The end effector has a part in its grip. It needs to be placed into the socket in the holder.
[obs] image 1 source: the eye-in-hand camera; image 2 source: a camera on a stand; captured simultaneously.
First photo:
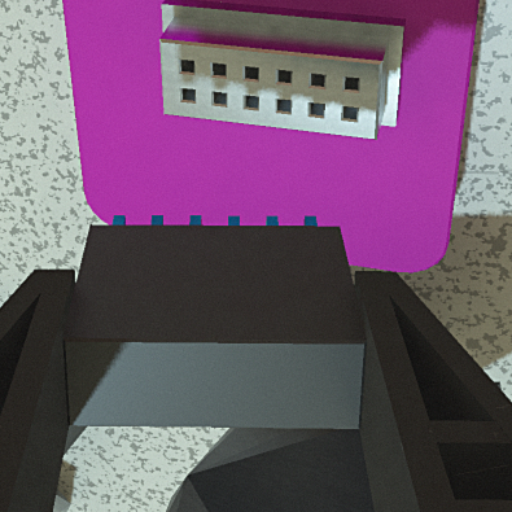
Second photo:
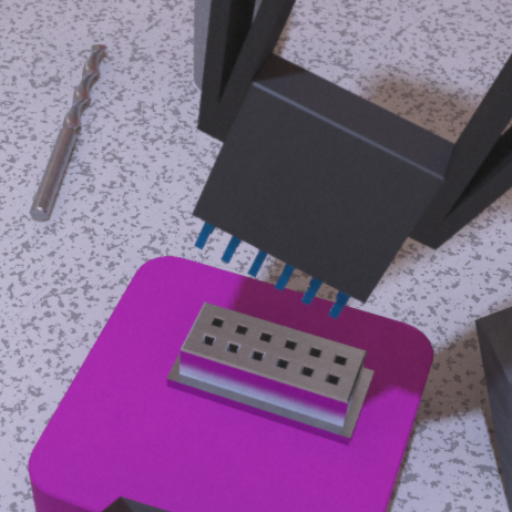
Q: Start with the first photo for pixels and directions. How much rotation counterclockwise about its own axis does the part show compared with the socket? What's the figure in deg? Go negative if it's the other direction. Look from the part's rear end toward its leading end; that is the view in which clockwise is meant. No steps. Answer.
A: -0.2
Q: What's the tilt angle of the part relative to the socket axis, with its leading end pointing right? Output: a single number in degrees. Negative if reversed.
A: -10.3
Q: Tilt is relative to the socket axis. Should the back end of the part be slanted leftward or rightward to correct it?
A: It should be slanted leftward.
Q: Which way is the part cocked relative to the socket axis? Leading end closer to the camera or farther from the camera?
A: Farther
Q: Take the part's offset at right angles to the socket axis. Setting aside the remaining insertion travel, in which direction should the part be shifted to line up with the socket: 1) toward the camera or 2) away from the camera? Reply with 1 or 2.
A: 1
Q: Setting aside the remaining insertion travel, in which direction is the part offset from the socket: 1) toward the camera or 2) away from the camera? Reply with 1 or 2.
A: 2
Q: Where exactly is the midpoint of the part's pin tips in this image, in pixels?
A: x=214, y=237
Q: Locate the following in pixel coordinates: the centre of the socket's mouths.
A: x=267, y=90
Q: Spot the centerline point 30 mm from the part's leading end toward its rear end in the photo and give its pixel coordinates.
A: x=214, y=366
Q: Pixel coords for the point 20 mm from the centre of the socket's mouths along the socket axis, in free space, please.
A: x=235, y=162
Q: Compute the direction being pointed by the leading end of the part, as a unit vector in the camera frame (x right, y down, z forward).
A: [0.02, -0.39, 0.92]
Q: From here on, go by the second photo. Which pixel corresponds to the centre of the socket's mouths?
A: x=273, y=349
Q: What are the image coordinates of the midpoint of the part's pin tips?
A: x=270, y=271
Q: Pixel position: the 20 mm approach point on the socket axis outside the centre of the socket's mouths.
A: x=283, y=279
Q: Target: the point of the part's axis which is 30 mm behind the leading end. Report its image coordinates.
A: x=345, y=132
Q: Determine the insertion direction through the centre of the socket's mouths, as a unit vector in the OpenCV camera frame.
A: [0.01, 0.64, 0.77]
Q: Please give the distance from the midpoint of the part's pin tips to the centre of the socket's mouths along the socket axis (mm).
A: 28.4 mm
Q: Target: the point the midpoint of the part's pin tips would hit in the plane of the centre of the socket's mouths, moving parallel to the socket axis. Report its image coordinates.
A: x=258, y=373
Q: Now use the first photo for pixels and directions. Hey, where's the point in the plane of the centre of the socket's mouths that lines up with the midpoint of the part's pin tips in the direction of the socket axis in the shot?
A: x=261, y=127
